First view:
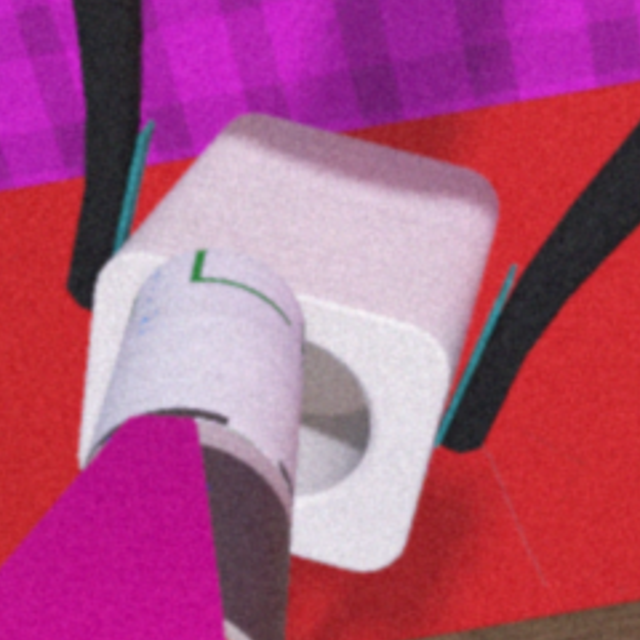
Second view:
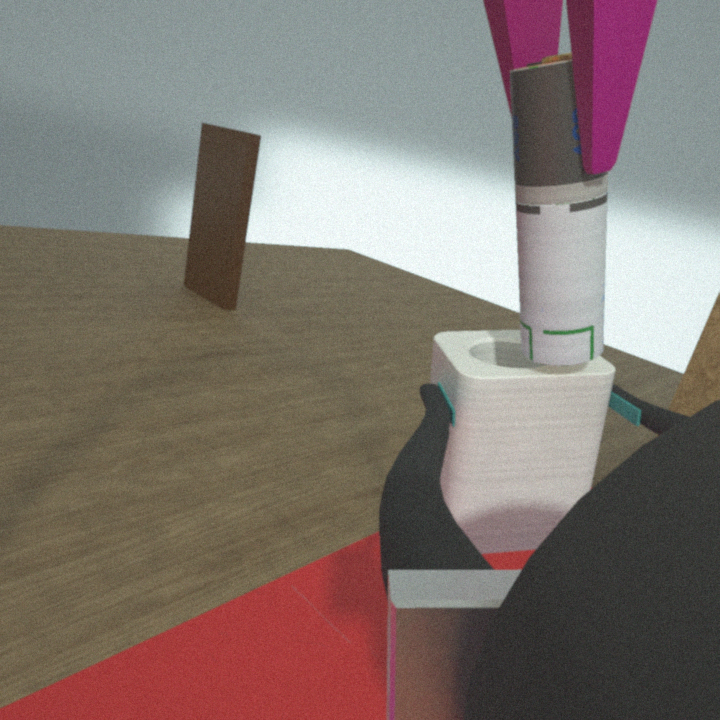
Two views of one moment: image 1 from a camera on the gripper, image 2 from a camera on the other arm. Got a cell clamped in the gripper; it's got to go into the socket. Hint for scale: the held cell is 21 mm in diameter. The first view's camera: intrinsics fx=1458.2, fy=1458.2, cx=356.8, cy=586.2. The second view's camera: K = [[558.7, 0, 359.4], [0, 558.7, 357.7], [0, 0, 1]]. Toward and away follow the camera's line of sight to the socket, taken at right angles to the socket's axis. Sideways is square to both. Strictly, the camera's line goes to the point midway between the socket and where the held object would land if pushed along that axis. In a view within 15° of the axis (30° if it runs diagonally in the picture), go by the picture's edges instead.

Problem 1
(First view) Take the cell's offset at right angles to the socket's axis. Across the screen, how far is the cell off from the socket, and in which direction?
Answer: 12.3 mm to the left
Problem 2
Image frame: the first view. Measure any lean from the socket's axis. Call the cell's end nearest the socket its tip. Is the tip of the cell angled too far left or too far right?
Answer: Too far left
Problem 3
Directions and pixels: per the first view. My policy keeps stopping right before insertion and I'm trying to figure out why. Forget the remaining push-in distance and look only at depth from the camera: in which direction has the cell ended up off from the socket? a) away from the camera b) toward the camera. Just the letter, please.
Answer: b
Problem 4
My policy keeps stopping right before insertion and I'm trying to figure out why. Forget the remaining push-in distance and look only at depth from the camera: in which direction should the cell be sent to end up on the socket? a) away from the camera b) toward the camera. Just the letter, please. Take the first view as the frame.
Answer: a
